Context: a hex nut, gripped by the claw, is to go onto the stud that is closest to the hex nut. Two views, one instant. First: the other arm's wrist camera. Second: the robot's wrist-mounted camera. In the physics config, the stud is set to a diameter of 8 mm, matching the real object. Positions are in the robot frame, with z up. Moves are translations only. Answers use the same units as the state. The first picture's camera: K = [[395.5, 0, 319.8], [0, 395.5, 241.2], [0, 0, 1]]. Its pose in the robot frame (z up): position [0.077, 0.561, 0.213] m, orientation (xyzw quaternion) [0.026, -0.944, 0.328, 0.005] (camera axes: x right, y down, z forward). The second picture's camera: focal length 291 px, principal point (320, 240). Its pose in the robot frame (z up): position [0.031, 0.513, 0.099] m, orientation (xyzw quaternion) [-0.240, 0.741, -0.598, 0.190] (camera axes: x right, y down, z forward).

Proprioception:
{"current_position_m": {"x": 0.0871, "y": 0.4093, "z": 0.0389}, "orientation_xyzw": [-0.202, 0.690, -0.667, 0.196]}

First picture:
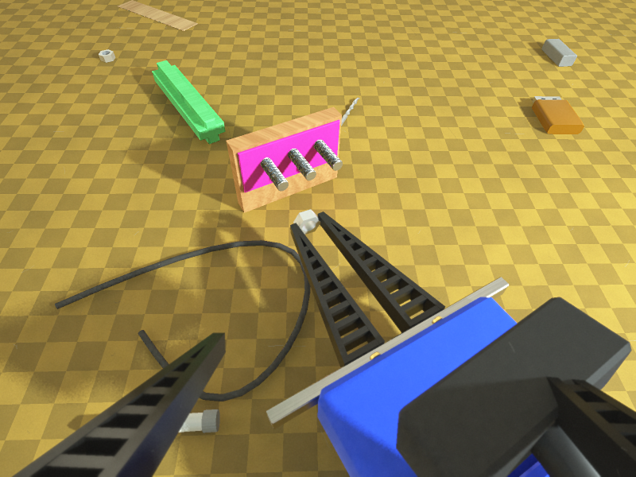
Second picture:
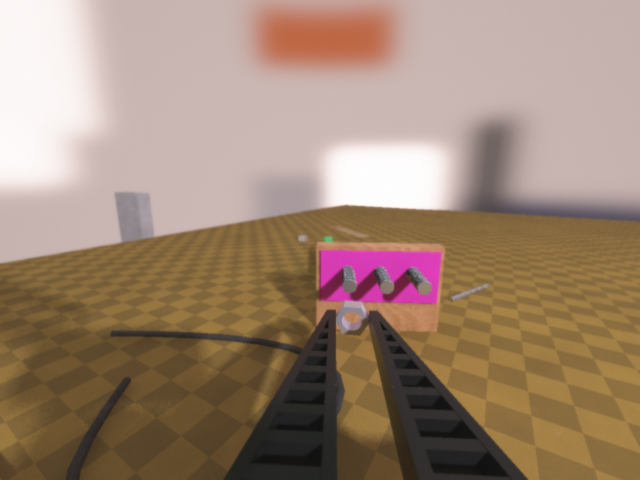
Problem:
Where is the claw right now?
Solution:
{"x": 0.0871, "y": 0.4093, "z": 0.0389}

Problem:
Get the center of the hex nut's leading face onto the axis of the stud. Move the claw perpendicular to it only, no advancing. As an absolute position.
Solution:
{"x": 0.0871, "y": 0.4093, "z": 0.0412}
